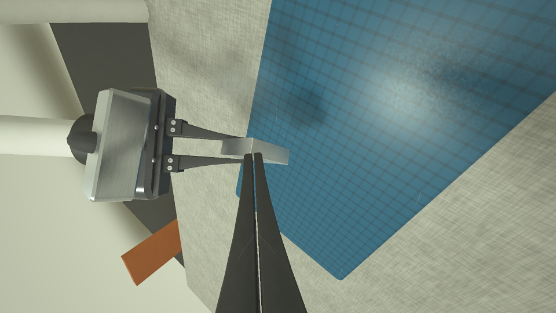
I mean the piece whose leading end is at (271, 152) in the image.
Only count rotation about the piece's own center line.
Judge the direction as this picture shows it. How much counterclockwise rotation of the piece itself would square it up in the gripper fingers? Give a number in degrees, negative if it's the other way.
7
